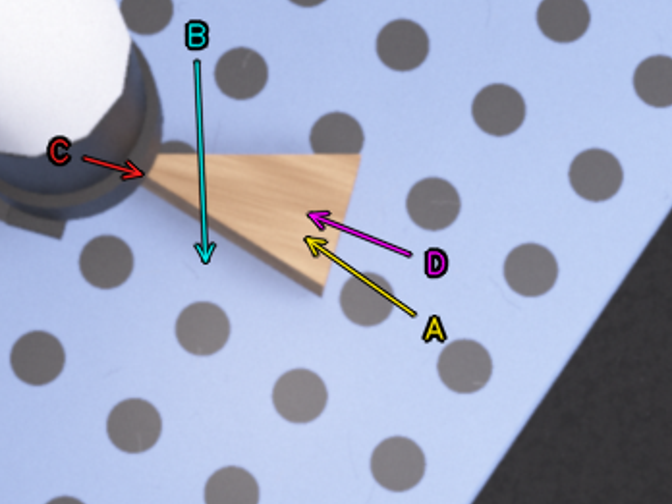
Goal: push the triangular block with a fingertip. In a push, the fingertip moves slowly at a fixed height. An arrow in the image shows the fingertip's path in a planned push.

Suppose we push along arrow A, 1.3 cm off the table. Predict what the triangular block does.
It slides along with almost no turn.

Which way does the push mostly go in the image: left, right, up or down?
left

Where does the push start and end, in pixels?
From (413, 314) to (307, 239)
